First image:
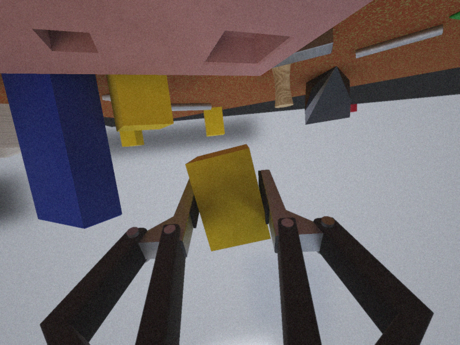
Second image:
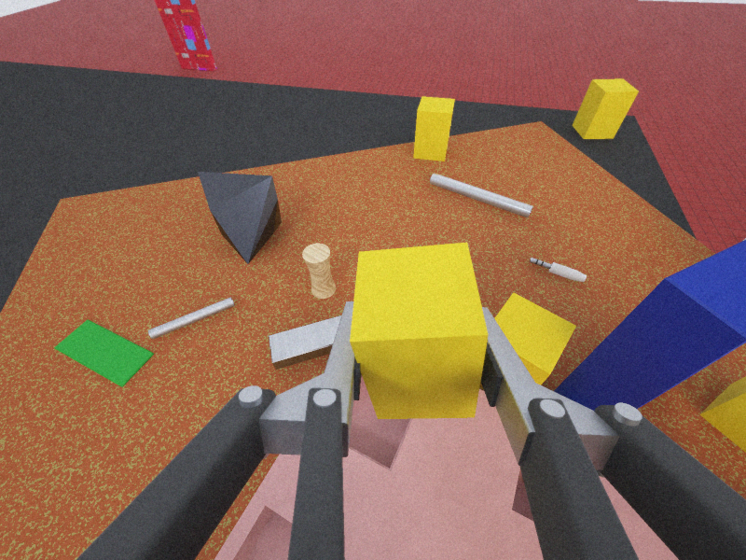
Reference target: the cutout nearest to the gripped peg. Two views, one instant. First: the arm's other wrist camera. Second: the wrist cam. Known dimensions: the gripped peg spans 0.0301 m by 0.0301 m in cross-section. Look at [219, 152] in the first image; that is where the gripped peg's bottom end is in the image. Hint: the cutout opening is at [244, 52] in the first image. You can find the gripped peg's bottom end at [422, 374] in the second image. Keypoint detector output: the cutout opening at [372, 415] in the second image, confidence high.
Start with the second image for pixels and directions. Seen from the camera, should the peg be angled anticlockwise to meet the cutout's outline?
No
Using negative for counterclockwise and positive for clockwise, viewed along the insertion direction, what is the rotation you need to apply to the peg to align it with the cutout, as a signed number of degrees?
+25°
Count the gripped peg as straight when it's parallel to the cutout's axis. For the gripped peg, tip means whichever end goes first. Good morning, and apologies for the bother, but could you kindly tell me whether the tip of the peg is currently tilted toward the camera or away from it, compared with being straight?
Toward
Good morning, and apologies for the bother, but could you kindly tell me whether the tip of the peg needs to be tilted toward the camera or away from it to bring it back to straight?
Away
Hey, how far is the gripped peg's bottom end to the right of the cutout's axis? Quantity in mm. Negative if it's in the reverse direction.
18.1
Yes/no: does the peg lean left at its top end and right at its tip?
yes
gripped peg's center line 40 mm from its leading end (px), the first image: [238, 222]
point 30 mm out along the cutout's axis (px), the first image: [250, 114]
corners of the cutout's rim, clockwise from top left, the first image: [226, 31], [292, 37], [257, 65], [204, 63]
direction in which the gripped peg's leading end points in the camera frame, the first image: [-0.25, -0.95, -0.18]
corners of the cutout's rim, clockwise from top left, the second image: [358, 371], [418, 399], [389, 467], [324, 431]
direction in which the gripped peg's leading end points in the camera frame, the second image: [0.15, 0.68, 0.72]
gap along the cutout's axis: 47.6 mm
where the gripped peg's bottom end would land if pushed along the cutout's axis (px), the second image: [412, 420]
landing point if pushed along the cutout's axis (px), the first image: [207, 55]
